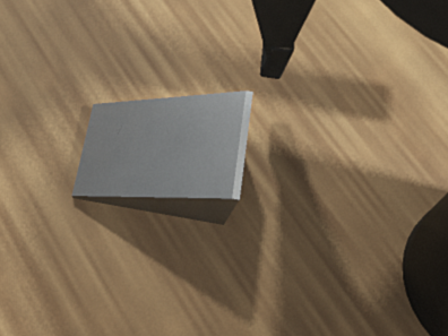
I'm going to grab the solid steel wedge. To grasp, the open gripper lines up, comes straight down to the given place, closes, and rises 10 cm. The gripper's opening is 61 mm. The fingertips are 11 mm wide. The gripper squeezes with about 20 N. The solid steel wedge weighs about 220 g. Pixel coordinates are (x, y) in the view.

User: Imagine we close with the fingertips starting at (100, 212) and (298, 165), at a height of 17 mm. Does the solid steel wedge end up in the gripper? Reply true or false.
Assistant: false
